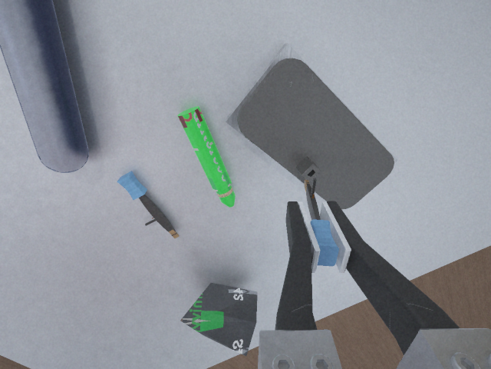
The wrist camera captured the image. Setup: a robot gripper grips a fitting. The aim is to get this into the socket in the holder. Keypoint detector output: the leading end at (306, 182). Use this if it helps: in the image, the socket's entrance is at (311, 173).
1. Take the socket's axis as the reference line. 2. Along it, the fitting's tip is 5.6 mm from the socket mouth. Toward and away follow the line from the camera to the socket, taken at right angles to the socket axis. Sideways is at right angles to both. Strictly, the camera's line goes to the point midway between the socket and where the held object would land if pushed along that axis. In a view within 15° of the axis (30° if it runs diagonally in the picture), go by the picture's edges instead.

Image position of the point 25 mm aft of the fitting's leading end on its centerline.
(312, 205)
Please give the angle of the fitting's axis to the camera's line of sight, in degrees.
29
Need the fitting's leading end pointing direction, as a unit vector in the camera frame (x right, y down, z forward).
[0.09, -0.47, 0.88]
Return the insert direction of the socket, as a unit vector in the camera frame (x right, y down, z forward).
[-0.09, -0.48, 0.88]
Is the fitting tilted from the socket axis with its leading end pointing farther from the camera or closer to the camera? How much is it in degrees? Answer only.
7 degrees farther
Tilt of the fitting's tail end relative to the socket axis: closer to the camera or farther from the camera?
closer
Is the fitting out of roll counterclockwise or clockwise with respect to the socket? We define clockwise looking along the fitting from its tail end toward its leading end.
counterclockwise
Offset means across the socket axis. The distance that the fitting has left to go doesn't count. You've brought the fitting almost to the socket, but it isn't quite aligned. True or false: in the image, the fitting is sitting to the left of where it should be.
True
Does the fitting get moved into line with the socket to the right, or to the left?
right
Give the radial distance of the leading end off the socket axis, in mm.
5.4
